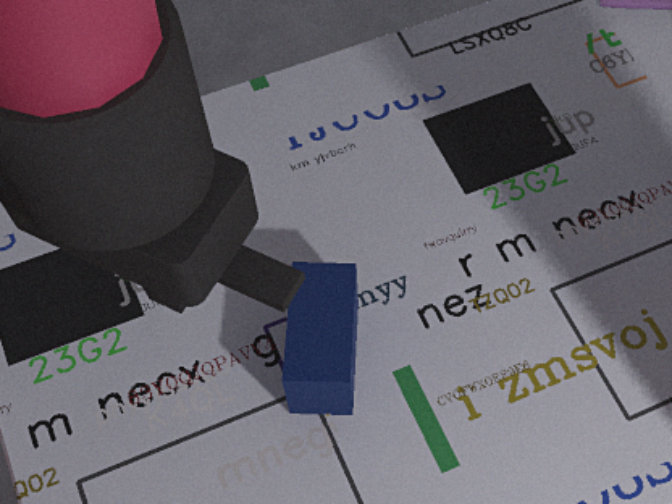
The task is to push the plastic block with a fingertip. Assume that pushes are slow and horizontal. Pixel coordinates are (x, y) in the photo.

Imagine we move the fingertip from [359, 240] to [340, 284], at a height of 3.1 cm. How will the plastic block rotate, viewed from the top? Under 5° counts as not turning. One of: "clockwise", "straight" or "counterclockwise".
straight
